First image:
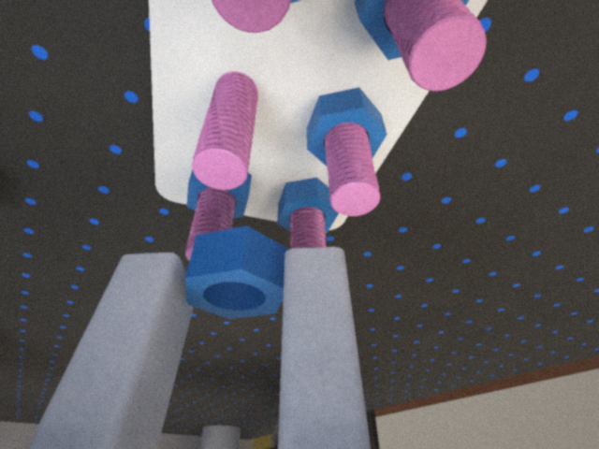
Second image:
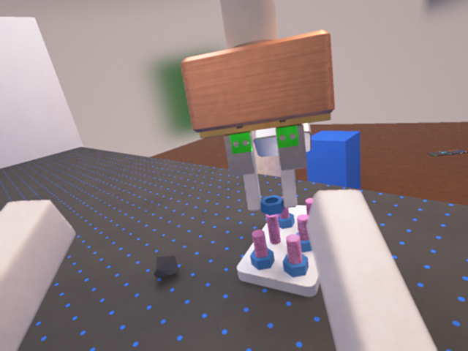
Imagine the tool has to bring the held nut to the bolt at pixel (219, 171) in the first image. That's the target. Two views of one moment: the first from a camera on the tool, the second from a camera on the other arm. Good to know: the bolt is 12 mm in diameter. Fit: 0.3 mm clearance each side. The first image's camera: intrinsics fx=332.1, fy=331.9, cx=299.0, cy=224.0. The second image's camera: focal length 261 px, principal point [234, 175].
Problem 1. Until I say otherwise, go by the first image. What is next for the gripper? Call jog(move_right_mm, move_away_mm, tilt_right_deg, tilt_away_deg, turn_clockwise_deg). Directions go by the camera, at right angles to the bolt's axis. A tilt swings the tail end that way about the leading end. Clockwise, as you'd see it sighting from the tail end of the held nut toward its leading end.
jog(-7.2, -12.5, 0, 0, 0)
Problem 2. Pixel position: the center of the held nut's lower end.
[240, 255]
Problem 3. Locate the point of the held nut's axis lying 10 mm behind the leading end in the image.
[234, 296]
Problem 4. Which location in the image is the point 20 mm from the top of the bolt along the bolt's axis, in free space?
[202, 249]
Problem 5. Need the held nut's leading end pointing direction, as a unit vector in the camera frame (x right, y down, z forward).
[0.00, -0.78, 0.63]
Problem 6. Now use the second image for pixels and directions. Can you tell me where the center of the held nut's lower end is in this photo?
[273, 210]
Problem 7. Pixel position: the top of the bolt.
[271, 214]
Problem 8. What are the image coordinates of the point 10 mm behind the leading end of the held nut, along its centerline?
[271, 200]
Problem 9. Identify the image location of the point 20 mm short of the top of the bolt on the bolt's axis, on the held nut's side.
[268, 196]
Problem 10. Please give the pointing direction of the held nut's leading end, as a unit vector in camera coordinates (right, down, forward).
[0.17, 0.93, 0.33]
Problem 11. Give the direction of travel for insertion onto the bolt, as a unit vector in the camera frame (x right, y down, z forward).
[0.17, 0.93, 0.33]
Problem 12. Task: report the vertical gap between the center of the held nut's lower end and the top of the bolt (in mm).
12.0 mm
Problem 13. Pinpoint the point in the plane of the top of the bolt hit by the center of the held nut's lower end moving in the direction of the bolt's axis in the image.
[274, 221]
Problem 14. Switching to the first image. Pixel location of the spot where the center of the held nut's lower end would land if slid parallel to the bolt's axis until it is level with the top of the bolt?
[245, 214]
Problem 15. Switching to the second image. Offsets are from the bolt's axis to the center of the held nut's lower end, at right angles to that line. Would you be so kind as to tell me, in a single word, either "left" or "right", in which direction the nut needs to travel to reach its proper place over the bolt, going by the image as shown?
left
